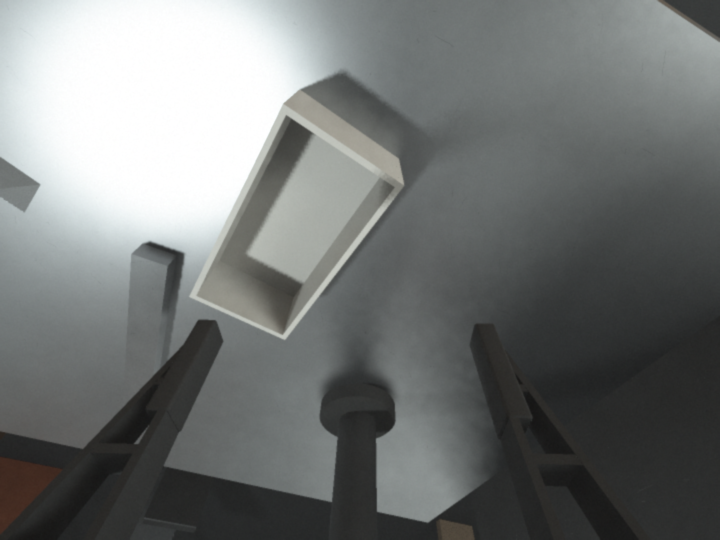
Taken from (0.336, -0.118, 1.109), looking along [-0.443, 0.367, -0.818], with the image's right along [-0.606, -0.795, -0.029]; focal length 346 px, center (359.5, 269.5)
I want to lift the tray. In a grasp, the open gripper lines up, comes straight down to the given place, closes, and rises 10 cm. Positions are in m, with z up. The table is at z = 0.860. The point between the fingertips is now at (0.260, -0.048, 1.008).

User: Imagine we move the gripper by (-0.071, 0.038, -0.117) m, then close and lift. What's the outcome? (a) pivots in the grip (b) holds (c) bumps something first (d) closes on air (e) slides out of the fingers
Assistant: c

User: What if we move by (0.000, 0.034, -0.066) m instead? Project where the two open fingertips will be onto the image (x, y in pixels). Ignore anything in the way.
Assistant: (223, 275) and (393, 277)

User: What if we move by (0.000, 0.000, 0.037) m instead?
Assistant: (179, 412) and (498, 419)

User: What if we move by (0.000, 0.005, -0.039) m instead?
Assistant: (241, 280) and (443, 282)

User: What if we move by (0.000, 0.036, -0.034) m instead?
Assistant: (199, 314) and (393, 316)
